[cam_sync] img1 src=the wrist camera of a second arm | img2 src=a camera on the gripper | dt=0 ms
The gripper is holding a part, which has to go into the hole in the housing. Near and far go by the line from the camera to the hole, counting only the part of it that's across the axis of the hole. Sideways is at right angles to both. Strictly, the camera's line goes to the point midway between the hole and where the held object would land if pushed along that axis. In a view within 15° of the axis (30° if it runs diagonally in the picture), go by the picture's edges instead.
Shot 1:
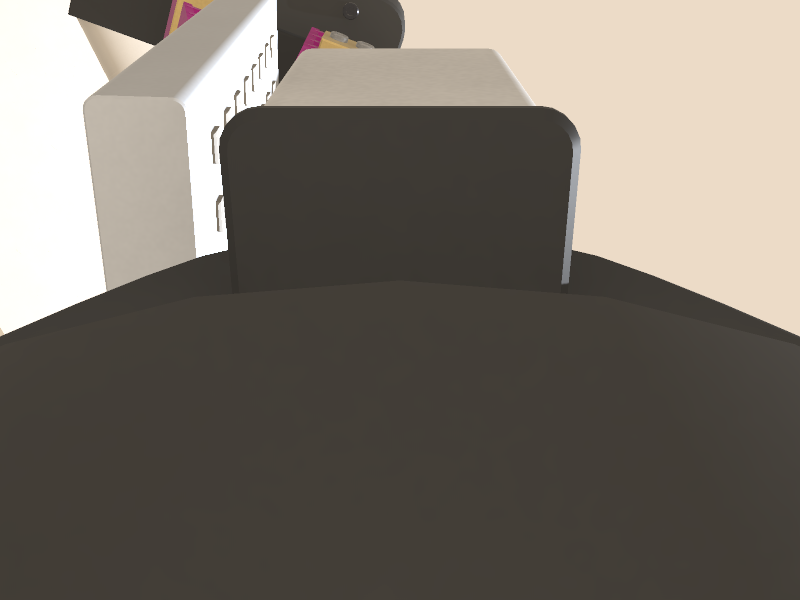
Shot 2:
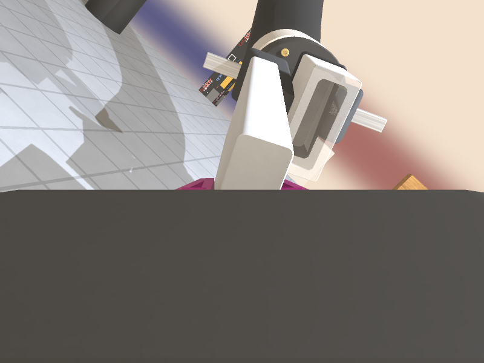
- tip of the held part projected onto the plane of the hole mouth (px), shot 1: (148, 259)
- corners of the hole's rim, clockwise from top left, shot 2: (320, 77), (349, 88), (311, 171), (283, 162)
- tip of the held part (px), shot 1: (150, 256)
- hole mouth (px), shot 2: (315, 126)
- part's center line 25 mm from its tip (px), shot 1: (185, 195)
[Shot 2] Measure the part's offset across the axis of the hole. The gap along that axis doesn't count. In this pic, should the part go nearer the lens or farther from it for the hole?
Farther
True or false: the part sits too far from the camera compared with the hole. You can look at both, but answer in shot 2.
False
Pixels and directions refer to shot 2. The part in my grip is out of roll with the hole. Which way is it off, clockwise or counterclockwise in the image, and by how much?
Counterclockwise, by 2°.
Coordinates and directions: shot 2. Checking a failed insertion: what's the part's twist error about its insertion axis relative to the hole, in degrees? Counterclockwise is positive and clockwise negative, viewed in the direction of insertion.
2°
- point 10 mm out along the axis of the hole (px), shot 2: (318, 132)
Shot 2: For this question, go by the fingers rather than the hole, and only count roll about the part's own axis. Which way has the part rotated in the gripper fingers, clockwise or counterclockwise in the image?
Clockwise
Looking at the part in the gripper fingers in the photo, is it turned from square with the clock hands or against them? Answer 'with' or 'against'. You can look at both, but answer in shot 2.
with
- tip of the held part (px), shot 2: (250, 103)
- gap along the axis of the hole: 1 mm
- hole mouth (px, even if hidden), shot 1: (400, 259)
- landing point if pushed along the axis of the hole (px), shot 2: (250, 103)
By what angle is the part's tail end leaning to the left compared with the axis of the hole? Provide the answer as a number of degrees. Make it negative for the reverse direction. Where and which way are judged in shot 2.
+3
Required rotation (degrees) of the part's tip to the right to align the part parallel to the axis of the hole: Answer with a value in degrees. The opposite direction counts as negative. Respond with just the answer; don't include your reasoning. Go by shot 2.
-3
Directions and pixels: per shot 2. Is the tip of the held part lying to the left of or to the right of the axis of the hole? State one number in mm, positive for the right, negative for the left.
-26
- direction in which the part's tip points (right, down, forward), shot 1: [0.04, 0.45, -0.89]
